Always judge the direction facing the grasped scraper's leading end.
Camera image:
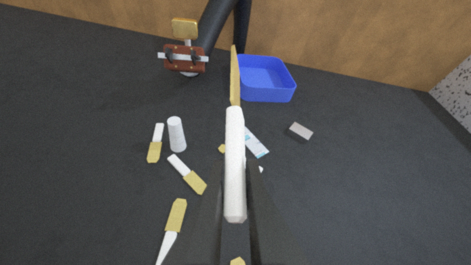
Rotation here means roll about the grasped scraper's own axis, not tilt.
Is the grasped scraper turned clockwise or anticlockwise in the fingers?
Clockwise
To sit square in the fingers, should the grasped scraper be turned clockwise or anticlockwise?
Anticlockwise
